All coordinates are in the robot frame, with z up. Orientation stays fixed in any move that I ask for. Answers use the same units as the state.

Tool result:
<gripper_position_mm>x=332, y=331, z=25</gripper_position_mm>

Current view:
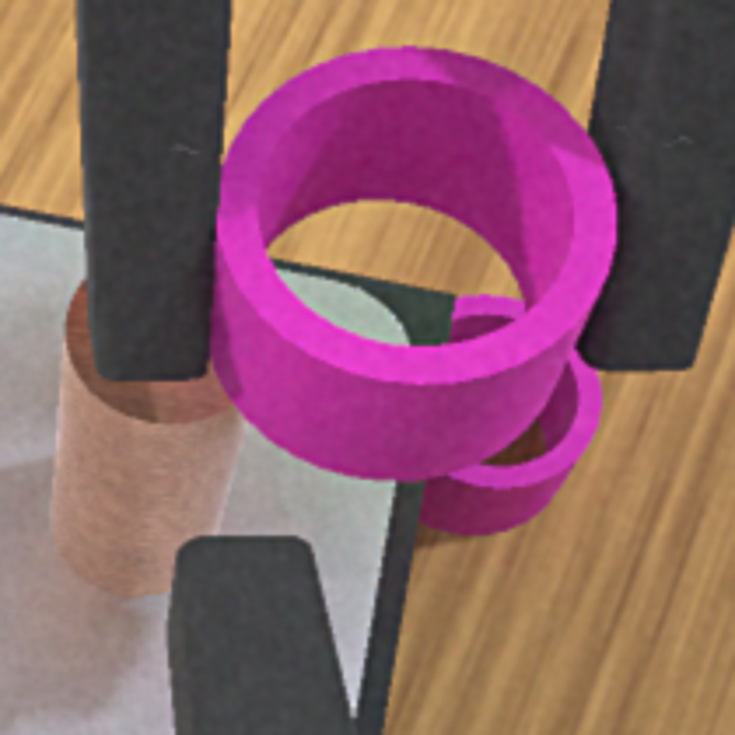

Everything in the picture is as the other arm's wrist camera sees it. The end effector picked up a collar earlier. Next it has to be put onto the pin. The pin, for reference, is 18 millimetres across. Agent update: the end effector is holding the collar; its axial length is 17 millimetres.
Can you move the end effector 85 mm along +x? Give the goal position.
x=417, y=331, z=25
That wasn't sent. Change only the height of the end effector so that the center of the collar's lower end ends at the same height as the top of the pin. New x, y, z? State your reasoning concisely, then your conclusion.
Now at x=332, y=331, z=25
Move by x=0, y=0, z=-9
x: 332 + 0 = 332
y: 331 + 0 = 331
z: 25 - 9 = 16
So: x=332, y=331, z=16
